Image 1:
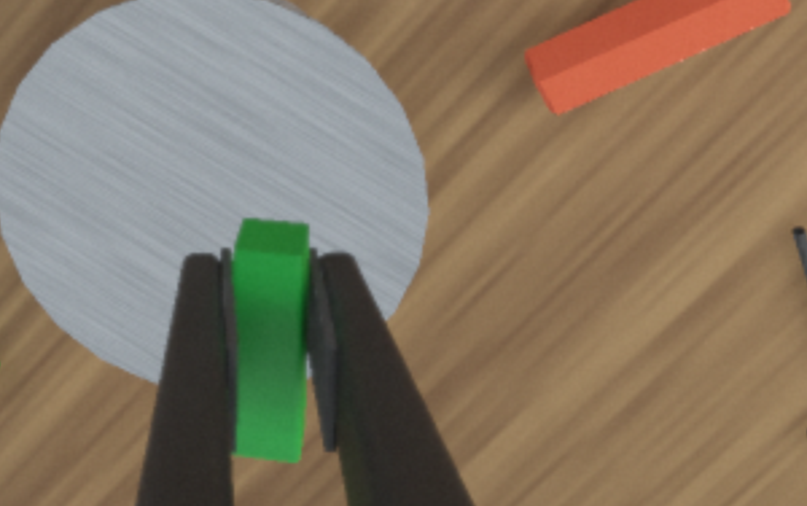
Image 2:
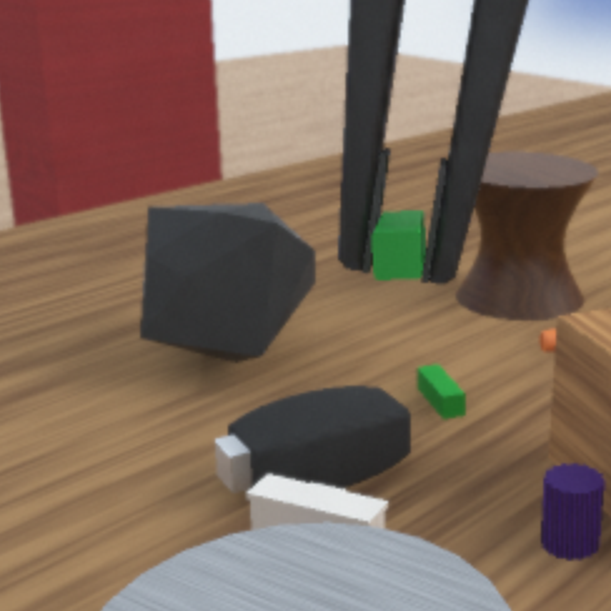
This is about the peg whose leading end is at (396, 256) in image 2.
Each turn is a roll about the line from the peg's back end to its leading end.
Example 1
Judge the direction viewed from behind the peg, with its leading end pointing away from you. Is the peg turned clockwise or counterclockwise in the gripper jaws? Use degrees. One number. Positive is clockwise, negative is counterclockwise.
12
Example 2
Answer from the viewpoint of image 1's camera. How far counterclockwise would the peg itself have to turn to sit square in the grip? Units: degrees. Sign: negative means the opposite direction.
12
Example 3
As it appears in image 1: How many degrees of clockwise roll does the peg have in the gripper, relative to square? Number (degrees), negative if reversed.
12
